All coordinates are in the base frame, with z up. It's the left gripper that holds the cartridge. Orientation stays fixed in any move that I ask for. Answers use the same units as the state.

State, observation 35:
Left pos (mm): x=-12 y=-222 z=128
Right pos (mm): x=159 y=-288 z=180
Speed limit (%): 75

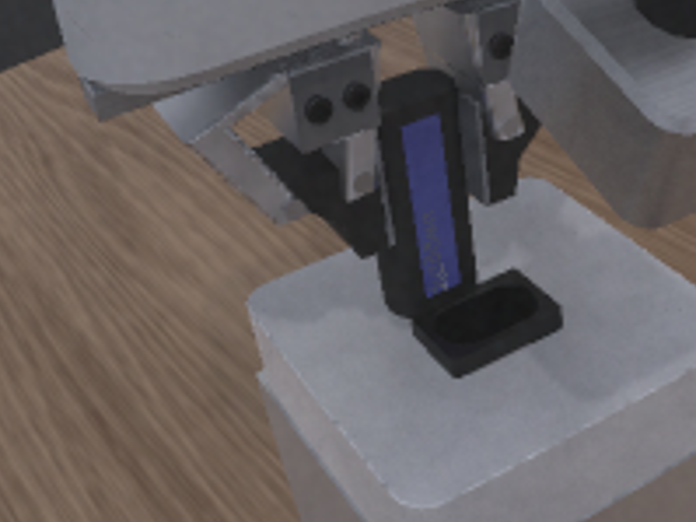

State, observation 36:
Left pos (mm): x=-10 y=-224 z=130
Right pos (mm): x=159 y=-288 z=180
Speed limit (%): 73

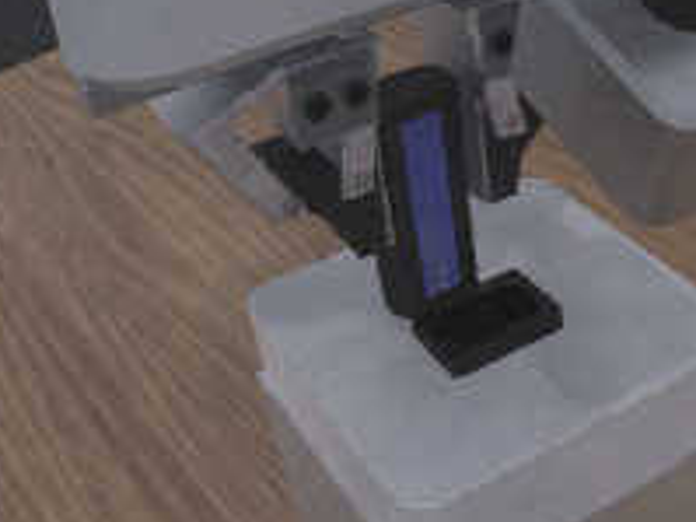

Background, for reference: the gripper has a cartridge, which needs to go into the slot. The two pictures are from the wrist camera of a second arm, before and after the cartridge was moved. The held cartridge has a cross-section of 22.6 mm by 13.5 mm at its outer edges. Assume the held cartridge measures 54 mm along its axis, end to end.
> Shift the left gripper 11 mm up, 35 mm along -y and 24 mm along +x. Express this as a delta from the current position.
x=24 y=-35 z=11
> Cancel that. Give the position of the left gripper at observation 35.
x=-12 y=-222 z=128
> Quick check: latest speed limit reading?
73%
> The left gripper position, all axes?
x=-10 y=-224 z=130
